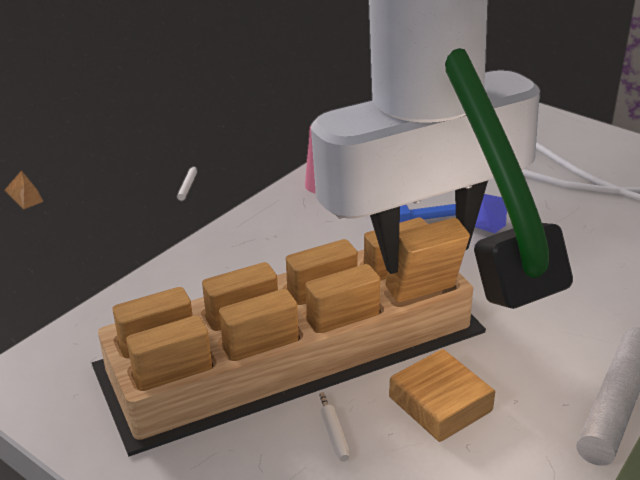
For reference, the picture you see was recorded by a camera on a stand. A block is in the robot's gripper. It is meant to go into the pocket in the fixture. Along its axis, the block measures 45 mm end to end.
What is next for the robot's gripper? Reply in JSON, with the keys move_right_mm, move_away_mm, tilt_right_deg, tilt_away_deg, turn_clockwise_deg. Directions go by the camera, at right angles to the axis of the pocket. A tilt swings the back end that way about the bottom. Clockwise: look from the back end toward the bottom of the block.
{"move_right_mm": 0.4, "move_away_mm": 0.4, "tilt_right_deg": -8, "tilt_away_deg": 9, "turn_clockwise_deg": 0}
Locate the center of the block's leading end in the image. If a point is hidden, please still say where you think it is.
[420, 284]
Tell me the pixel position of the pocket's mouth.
[420, 287]
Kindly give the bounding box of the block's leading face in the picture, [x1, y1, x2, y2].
[384, 267, 455, 302]
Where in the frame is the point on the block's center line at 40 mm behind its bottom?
[432, 240]
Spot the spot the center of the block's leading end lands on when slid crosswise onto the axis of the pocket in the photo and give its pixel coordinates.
[420, 284]
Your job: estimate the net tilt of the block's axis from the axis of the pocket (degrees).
12°
